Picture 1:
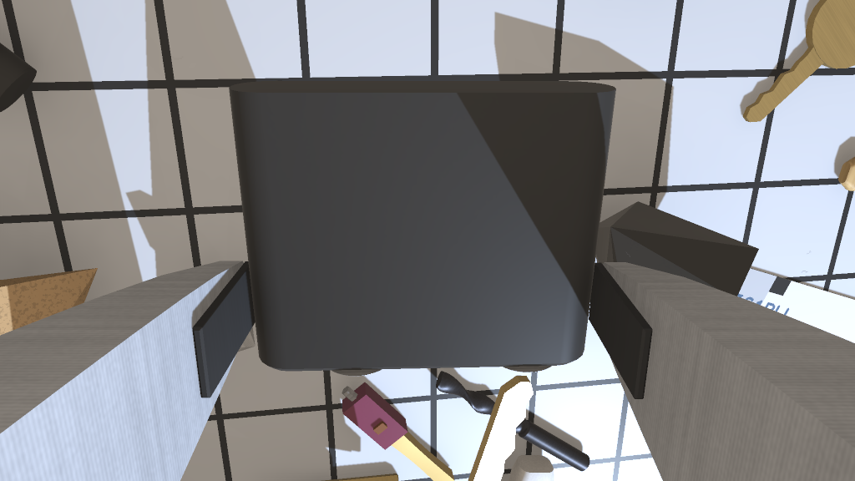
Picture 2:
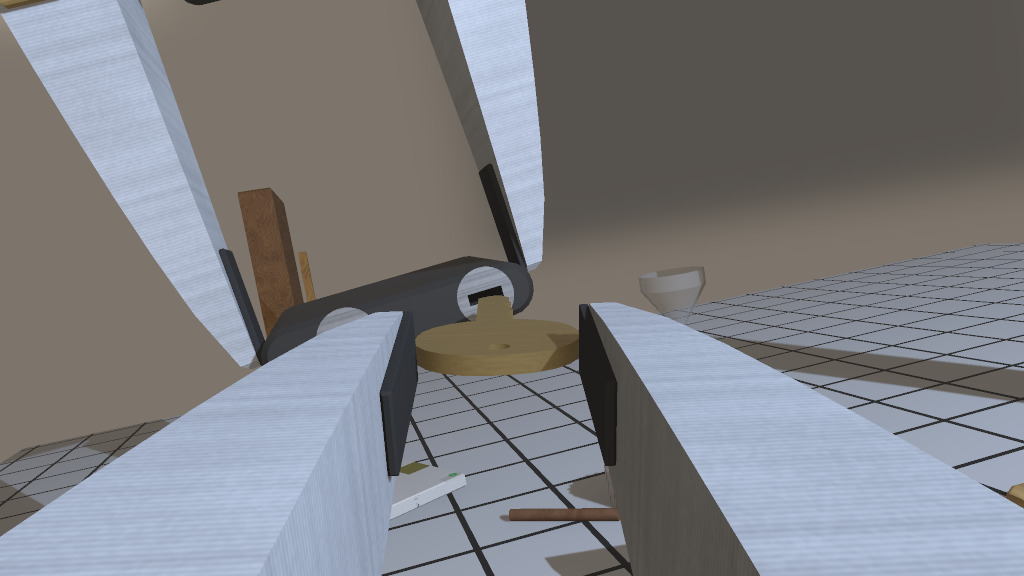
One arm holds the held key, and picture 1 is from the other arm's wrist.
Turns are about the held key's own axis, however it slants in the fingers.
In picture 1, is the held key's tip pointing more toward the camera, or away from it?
Toward
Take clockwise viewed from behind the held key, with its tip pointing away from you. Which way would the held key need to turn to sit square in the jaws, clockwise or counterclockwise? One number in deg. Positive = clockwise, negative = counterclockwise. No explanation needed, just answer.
0
